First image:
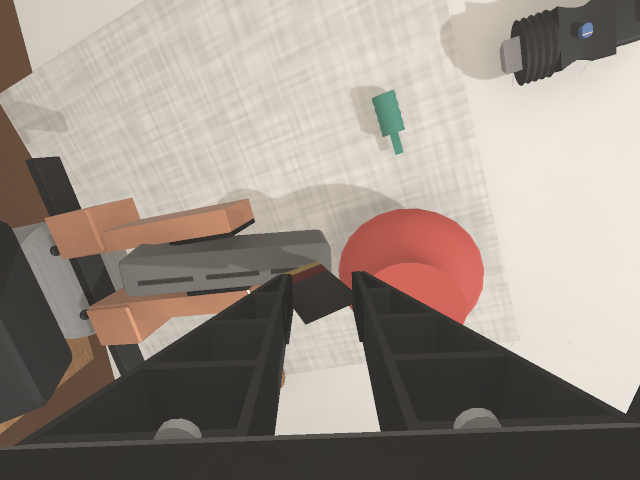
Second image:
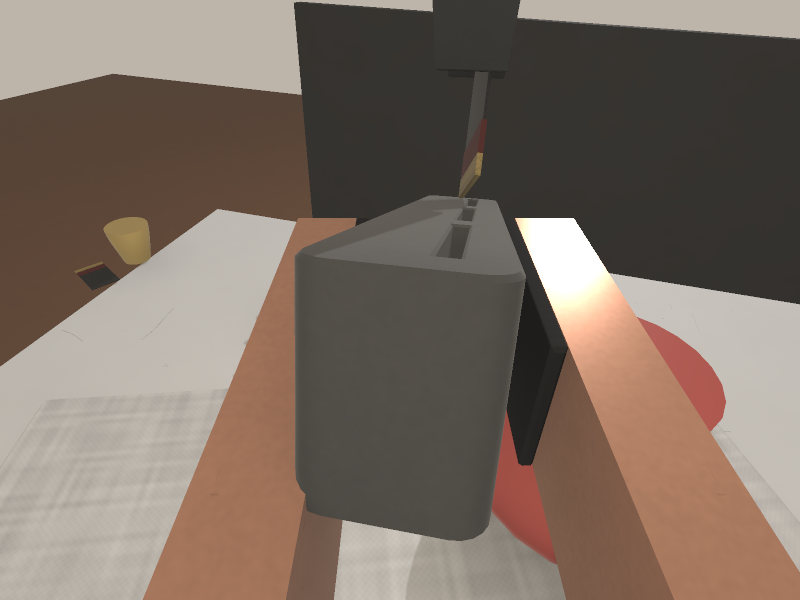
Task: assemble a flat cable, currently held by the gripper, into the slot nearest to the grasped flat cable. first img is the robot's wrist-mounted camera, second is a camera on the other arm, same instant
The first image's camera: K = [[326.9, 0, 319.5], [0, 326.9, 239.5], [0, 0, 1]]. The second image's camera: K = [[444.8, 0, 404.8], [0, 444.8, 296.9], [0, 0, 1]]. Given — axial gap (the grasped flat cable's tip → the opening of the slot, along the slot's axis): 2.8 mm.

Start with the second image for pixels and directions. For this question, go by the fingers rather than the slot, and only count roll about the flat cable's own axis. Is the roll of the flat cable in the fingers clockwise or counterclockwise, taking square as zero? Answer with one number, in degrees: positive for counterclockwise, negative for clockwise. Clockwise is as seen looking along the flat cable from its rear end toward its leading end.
10
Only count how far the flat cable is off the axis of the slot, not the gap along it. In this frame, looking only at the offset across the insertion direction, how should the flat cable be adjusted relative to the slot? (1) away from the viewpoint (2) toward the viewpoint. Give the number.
1
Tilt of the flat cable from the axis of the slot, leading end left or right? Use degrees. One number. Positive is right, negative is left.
-1
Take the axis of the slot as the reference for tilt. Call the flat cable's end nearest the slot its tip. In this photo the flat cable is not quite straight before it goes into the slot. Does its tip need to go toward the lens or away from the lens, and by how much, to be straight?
Away from the lens, 16°
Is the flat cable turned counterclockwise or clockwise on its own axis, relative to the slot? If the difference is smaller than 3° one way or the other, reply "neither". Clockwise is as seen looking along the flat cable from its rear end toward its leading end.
counterclockwise
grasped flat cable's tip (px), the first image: (295, 270)
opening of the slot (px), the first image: (296, 269)
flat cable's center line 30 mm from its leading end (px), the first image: (327, 303)
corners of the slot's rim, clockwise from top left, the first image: (270, 269), (321, 265), (321, 269), (271, 274)
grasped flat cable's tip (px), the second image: (468, 187)
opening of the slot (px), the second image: (471, 202)
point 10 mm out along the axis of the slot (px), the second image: (477, 150)
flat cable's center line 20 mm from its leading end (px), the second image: (480, 88)
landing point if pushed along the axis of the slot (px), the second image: (466, 202)
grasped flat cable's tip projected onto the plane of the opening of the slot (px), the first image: (294, 267)
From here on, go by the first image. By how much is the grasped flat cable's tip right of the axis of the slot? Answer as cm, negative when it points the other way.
-0.06
